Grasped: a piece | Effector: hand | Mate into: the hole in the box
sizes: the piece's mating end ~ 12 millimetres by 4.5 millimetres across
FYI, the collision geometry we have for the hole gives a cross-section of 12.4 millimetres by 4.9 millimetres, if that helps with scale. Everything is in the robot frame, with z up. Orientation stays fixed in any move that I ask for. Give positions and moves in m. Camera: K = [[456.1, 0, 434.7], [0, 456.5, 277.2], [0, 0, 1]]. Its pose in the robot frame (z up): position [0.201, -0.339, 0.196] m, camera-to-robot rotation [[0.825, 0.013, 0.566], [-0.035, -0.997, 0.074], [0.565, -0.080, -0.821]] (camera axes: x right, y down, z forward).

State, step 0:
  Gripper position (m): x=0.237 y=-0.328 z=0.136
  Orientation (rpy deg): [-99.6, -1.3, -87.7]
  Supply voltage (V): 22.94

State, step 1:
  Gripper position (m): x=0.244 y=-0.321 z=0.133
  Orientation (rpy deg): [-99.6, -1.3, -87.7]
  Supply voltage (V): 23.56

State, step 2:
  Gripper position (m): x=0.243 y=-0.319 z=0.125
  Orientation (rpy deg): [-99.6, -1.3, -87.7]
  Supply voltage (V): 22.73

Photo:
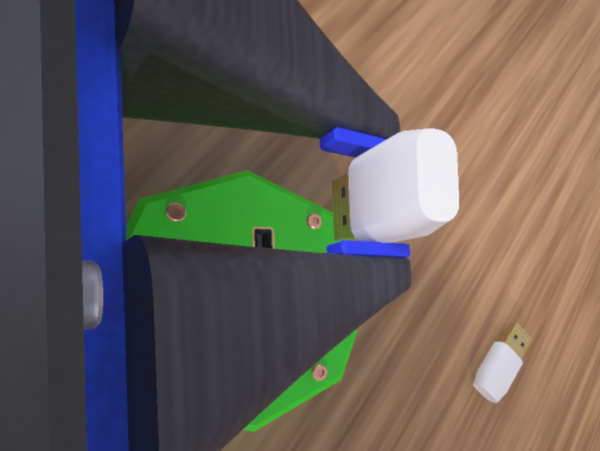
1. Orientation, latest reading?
[-99.6, -1.3, -87.7]
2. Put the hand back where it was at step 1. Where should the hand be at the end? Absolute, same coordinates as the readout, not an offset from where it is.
x=0.244 y=-0.321 z=0.133
